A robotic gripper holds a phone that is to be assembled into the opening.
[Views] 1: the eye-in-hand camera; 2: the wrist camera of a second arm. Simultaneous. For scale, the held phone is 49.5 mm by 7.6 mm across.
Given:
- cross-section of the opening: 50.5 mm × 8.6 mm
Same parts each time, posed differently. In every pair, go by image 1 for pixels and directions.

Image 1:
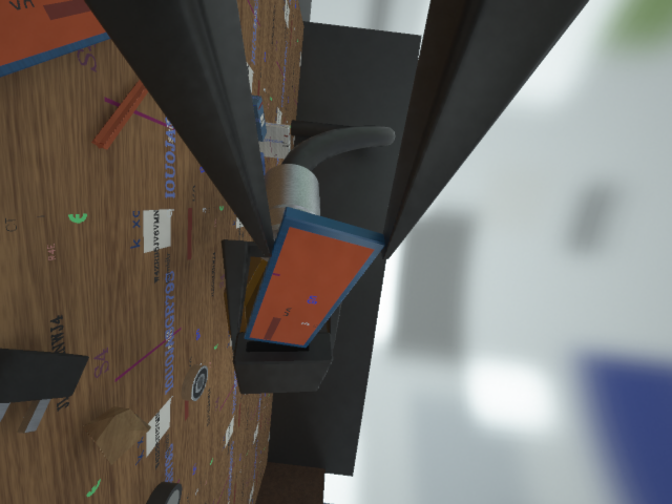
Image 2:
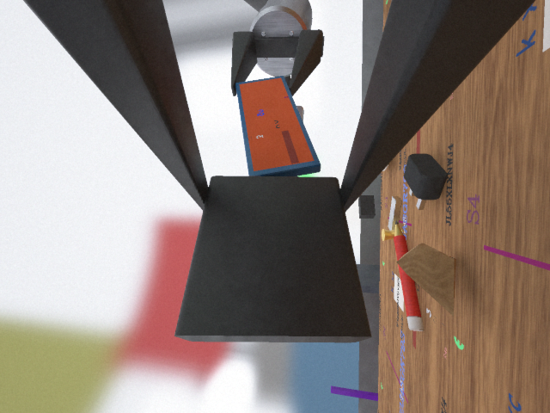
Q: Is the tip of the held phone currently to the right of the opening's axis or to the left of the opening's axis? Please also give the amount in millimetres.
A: Left, 2.1 mm
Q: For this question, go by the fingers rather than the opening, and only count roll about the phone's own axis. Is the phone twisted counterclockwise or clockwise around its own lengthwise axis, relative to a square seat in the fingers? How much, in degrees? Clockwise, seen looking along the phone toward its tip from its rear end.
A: Counterclockwise, 0.1 deg
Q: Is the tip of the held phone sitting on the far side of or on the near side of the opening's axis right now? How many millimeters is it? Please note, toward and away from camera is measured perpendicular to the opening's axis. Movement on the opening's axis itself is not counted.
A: Far side, 1.6 mm
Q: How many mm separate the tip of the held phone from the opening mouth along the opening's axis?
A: 10.4 mm

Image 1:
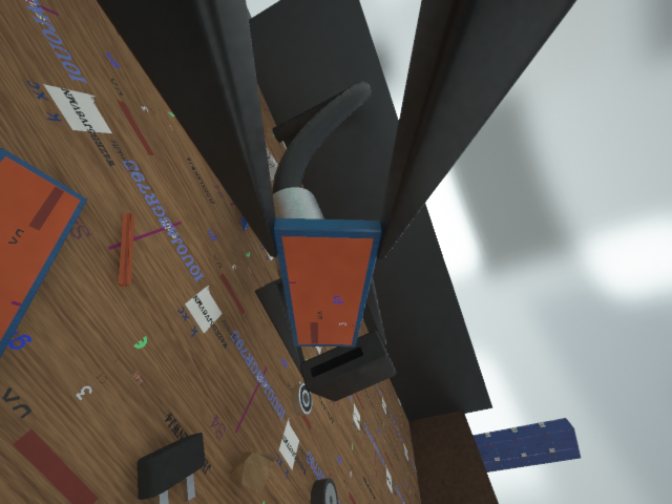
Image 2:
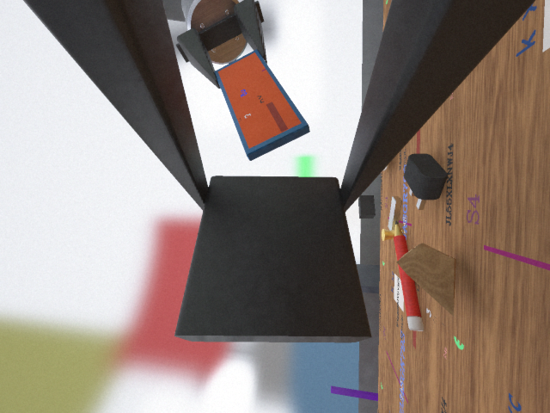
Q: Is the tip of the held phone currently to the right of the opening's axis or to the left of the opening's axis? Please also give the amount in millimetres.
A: Right, 0.2 mm
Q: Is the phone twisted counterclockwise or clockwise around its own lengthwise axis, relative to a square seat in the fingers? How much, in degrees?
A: 0.0 deg
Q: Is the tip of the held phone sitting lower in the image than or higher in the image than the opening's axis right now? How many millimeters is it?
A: Higher, 7.6 mm
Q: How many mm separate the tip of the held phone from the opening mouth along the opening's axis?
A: 35.9 mm

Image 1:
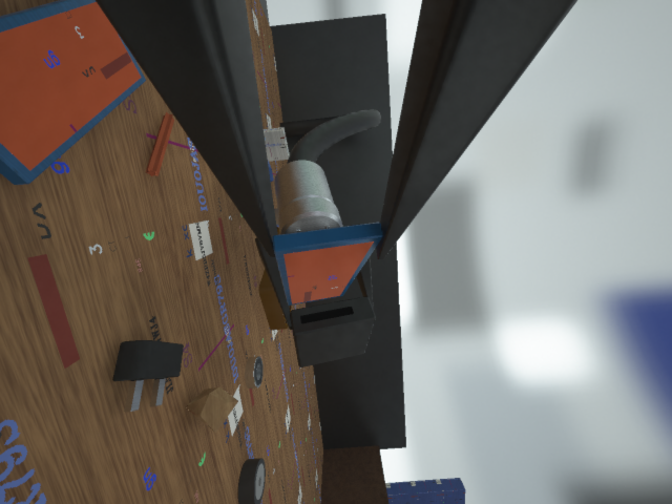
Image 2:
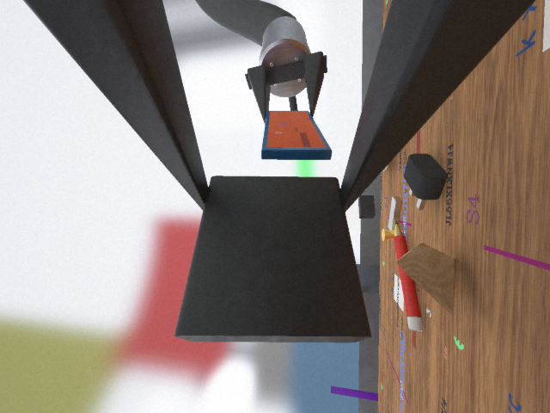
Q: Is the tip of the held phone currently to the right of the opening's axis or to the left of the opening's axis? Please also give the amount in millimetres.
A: Left, 10.9 mm
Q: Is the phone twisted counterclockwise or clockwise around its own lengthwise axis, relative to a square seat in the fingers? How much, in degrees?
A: Counterclockwise, 11.7 deg
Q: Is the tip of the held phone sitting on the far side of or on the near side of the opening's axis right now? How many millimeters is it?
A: Far side, 4.6 mm
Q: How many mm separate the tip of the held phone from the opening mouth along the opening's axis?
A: 24.7 mm

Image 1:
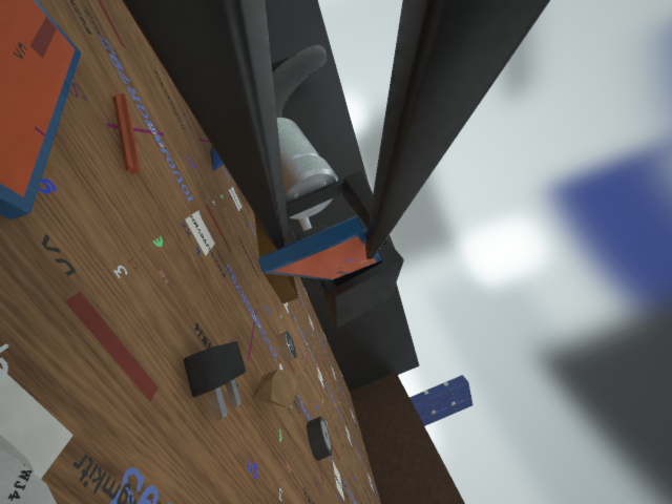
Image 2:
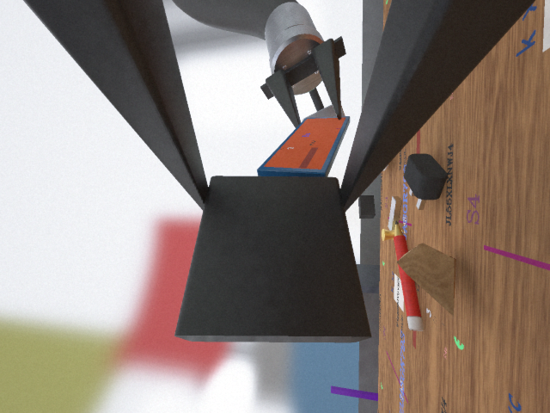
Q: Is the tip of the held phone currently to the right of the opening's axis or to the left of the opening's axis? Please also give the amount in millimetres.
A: Left, 3.9 mm
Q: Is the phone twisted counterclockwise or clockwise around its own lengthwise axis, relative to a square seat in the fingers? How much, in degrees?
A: Counterclockwise, 21.8 deg
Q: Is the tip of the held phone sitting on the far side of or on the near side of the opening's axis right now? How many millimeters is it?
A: Near side, 2.2 mm
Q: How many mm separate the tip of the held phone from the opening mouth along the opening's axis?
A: 10.5 mm

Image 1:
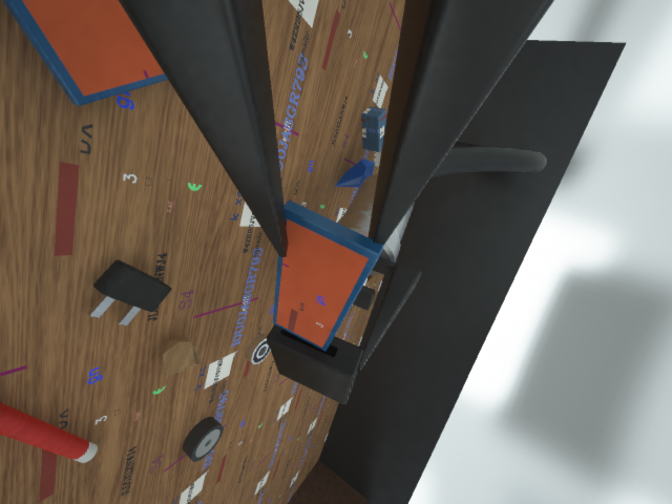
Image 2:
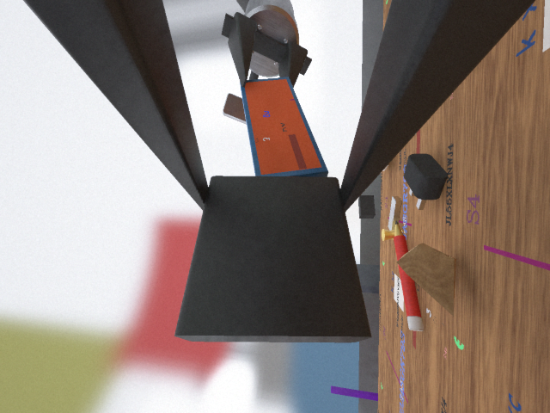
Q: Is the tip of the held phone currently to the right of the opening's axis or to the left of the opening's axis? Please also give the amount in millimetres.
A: Left, 5.7 mm
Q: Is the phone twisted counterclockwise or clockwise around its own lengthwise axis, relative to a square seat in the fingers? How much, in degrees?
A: Clockwise, 24.2 deg
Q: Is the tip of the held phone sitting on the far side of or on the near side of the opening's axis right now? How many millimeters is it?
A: Far side, 4.1 mm
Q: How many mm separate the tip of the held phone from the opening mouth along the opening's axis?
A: 7.0 mm

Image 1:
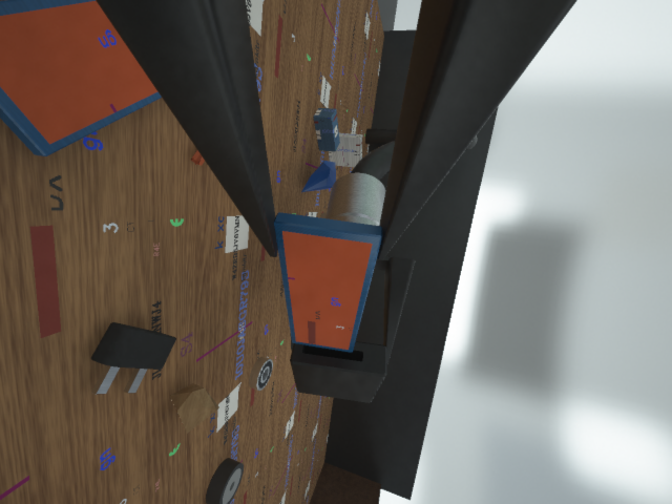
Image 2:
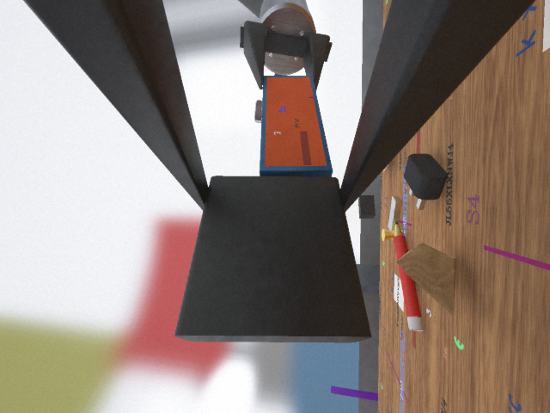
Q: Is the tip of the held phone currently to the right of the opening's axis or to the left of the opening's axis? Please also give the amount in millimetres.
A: Left, 8.7 mm
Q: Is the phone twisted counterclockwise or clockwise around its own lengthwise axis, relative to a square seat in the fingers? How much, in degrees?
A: Clockwise, 8.3 deg
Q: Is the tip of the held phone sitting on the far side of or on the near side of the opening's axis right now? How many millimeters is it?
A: Far side, 2.9 mm
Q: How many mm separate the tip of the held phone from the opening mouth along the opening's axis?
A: 9.8 mm
